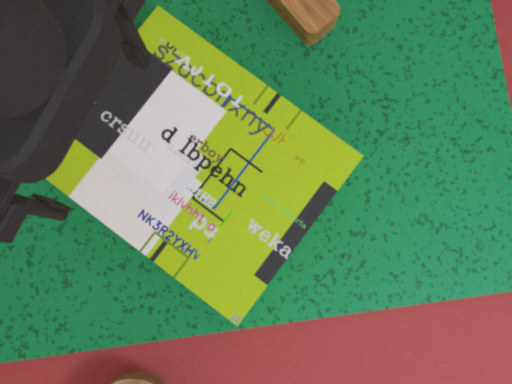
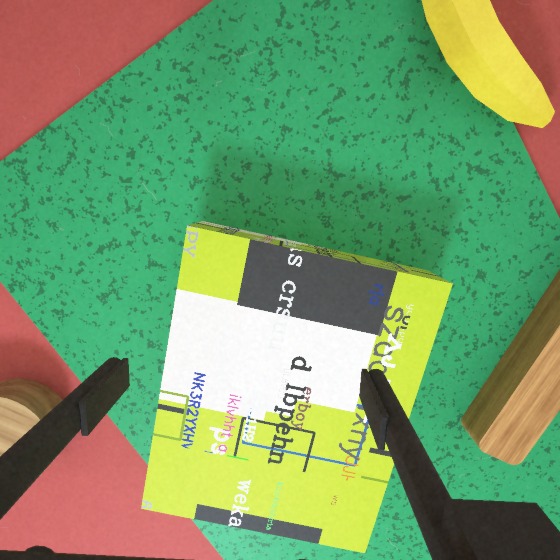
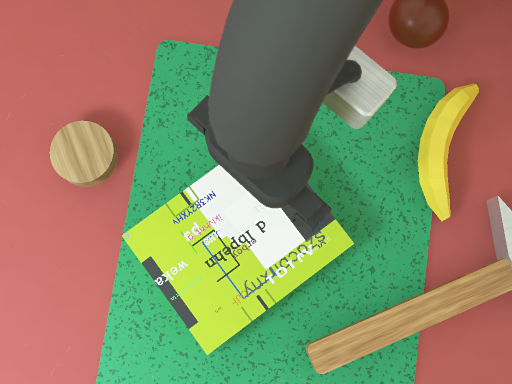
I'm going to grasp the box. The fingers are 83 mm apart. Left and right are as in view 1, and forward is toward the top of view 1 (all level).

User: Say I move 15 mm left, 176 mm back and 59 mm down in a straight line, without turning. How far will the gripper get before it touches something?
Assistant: All the way
